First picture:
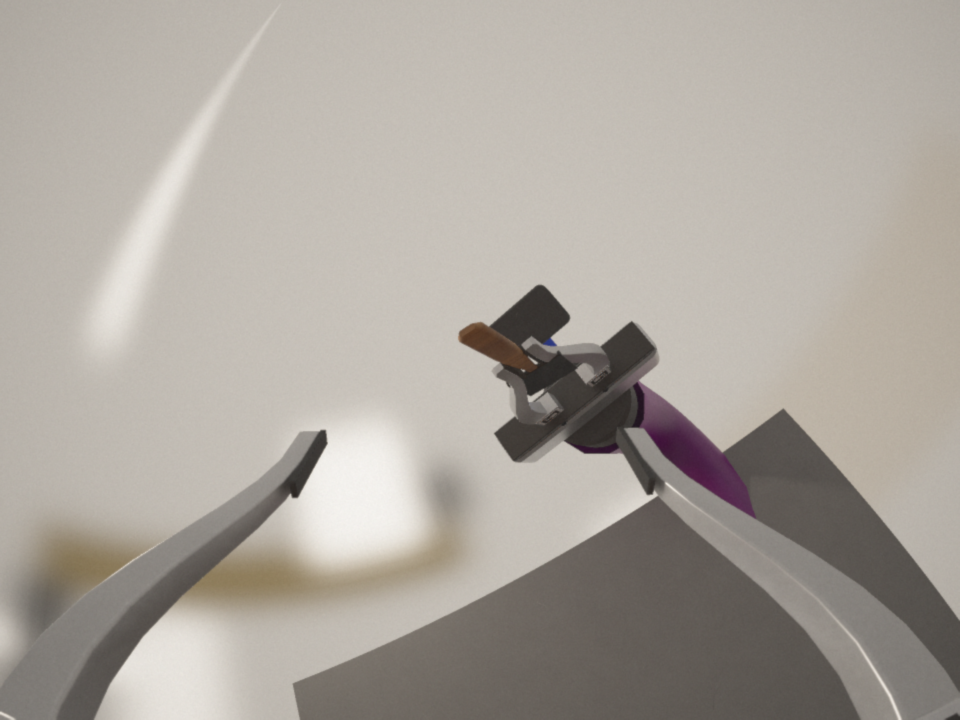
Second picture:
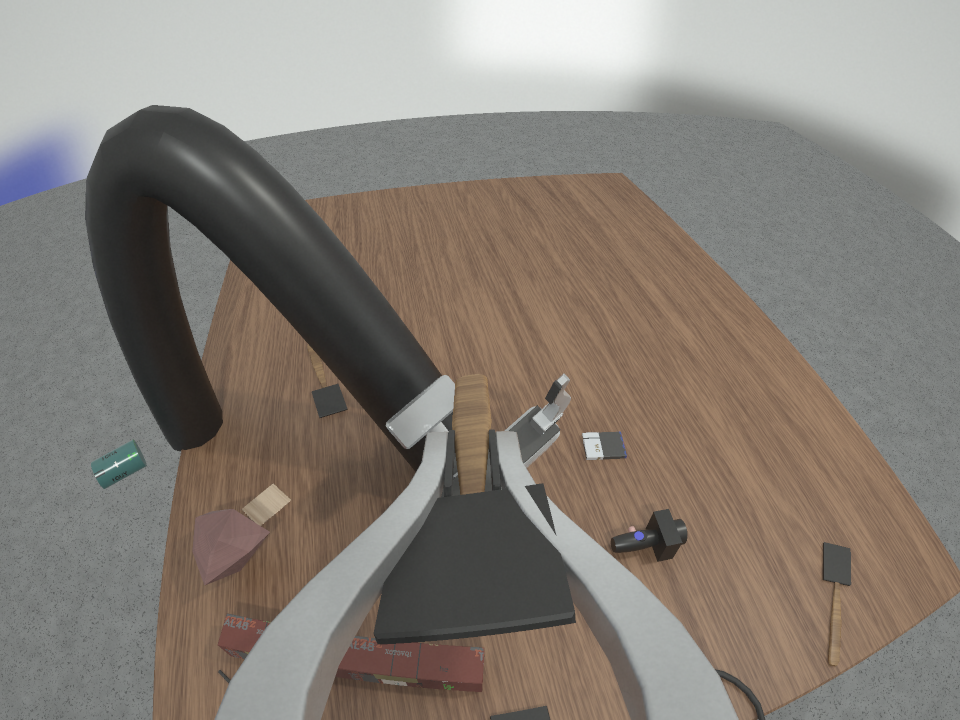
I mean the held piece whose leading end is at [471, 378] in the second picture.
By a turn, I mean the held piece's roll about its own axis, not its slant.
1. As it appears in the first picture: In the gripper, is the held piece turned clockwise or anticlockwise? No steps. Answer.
Clockwise
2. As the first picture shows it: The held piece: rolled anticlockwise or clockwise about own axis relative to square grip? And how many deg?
Clockwise, 8 deg
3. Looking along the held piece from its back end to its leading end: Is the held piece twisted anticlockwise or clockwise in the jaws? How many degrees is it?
Anticlockwise, 8 deg
